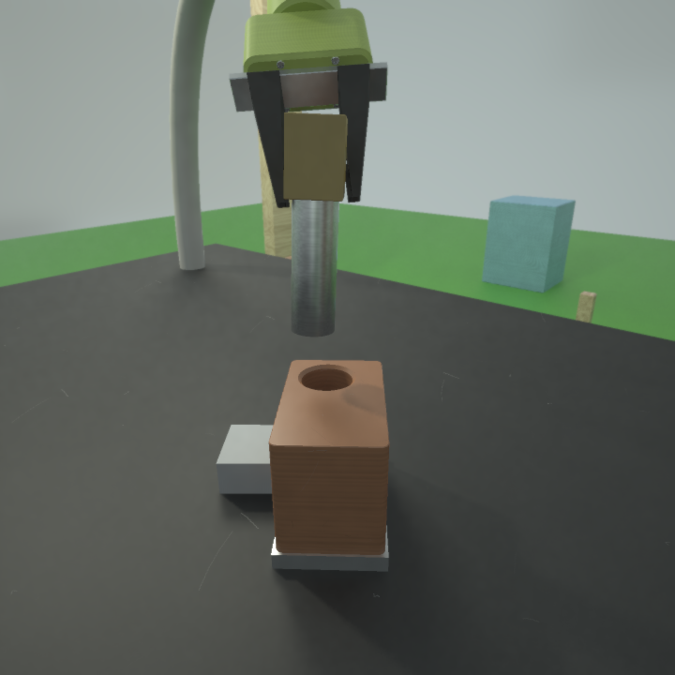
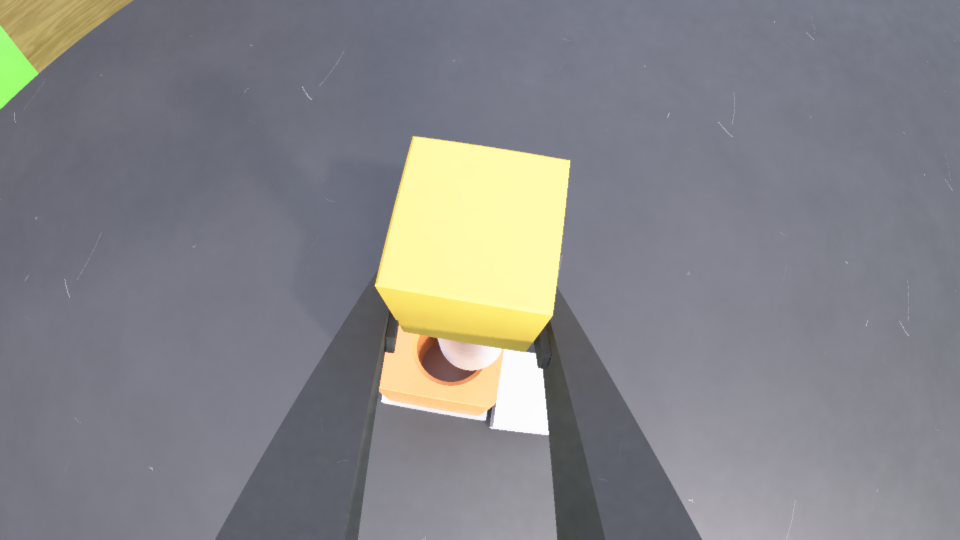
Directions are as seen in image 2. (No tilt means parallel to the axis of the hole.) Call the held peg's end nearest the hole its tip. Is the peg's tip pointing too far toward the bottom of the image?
No
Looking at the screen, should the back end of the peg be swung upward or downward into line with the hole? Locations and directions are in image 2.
upward
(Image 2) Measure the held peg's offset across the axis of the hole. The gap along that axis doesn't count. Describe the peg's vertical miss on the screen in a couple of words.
Too far down
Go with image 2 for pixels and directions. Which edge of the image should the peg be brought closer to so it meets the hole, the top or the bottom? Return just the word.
top
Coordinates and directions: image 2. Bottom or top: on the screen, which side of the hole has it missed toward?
bottom
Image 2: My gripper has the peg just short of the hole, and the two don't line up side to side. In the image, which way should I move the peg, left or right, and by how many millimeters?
Left, 7.6 mm
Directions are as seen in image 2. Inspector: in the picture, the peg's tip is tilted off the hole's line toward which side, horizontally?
Right
